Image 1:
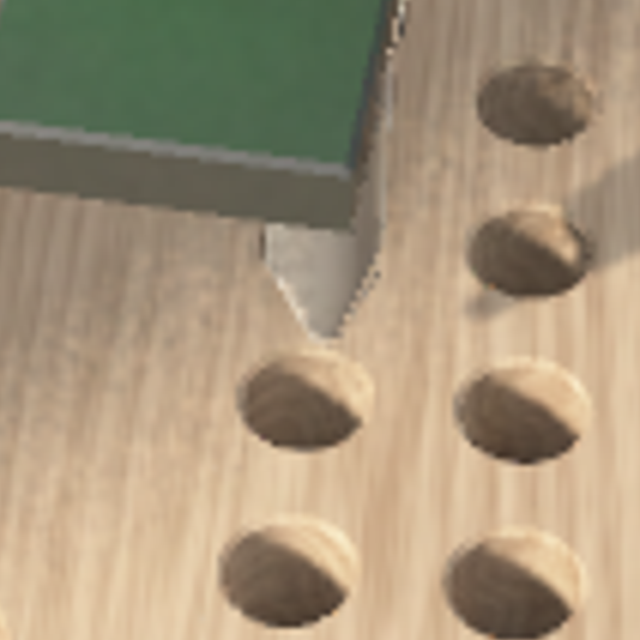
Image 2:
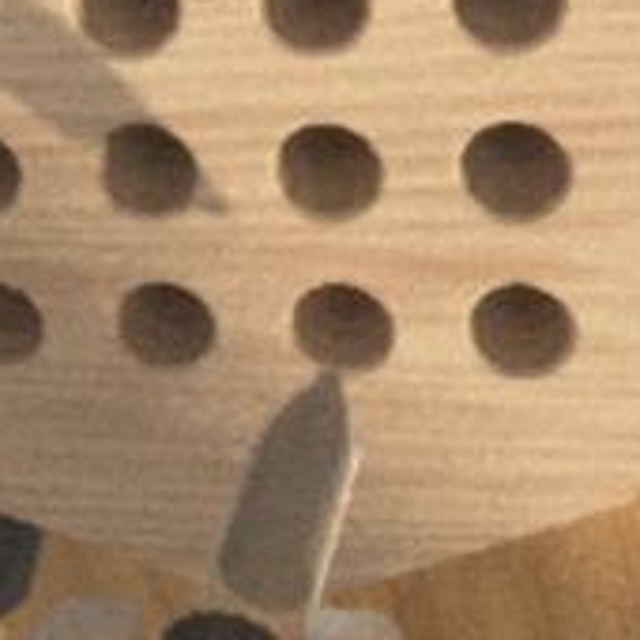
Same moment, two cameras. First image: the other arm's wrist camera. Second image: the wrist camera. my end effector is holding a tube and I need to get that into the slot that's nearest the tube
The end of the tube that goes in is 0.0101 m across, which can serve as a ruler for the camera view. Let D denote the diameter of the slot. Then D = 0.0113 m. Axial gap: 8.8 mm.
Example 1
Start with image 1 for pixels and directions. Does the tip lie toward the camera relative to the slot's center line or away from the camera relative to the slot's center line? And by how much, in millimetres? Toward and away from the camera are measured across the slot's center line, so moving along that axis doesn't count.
0 mm
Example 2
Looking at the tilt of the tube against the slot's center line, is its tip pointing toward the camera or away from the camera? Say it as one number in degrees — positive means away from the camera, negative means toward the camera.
-7.3
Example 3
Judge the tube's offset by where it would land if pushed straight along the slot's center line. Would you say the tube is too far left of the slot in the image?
No
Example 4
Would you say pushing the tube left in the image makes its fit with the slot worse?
No
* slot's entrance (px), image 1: (305, 398)
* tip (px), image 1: (325, 337)
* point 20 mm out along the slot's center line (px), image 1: (305, 247)
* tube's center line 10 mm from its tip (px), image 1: (326, 250)
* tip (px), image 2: (332, 373)
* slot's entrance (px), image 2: (339, 330)
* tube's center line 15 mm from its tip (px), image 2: (293, 486)
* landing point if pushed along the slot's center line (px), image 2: (341, 316)
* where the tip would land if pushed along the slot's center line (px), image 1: (324, 402)
